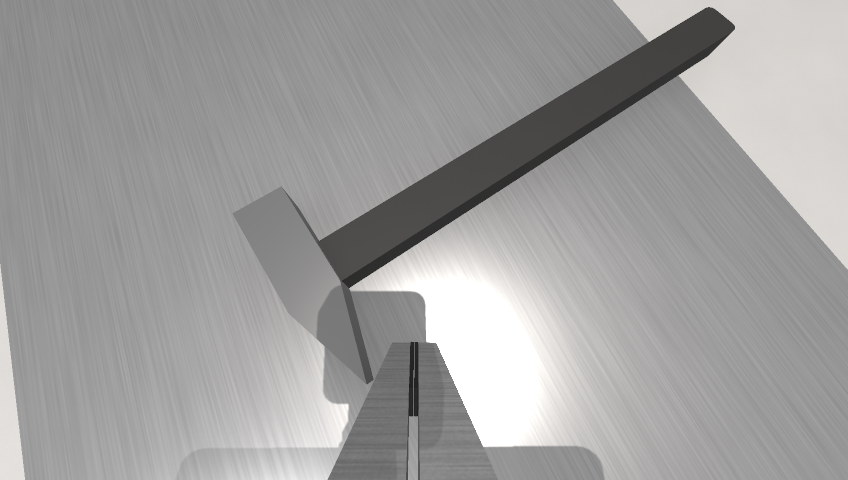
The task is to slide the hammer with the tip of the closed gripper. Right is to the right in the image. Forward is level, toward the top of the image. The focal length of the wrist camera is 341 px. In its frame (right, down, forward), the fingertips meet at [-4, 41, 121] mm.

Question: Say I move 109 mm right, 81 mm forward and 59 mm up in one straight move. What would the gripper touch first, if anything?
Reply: Nothing

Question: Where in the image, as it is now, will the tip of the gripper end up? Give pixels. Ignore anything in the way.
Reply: [815, 43]
